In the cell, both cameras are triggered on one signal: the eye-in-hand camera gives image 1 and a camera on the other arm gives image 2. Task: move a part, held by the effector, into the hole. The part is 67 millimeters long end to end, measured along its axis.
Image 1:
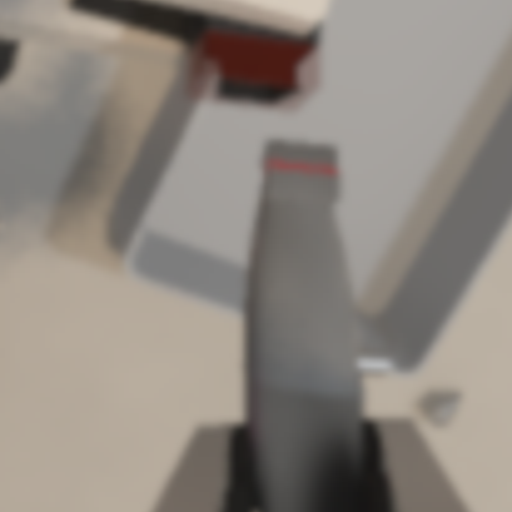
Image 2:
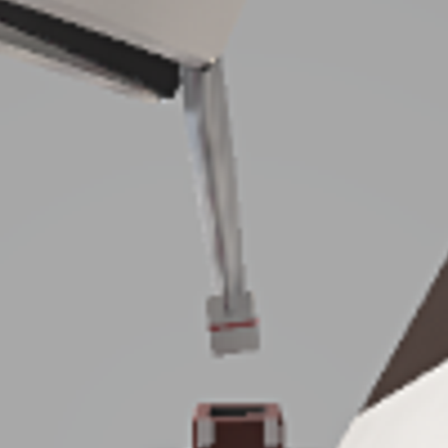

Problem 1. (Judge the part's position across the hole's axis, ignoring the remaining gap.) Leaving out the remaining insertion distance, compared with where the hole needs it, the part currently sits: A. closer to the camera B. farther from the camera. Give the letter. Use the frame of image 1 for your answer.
B
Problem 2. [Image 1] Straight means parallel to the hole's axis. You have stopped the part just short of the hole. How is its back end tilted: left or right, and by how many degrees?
Right, 4°
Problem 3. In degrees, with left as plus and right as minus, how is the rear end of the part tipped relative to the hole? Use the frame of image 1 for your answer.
-4°
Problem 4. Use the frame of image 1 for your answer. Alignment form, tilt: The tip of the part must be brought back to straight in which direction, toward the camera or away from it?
The tip must be brought back 5° toward the camera.
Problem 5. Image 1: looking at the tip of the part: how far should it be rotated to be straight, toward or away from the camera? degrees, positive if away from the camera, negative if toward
-5°
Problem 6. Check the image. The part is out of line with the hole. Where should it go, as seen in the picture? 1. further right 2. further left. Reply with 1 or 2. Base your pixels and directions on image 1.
2
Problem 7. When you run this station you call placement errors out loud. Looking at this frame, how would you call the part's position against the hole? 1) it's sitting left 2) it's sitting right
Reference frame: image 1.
2
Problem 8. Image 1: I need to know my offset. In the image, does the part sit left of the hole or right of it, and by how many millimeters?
Right of it, 6 mm
